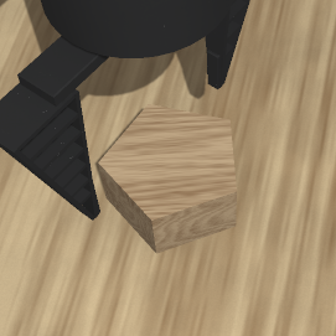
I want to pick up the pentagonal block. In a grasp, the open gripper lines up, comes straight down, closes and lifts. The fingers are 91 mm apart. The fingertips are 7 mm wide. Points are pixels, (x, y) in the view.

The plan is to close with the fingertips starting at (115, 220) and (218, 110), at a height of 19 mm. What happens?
It's held firmly, and lifts cleanly.
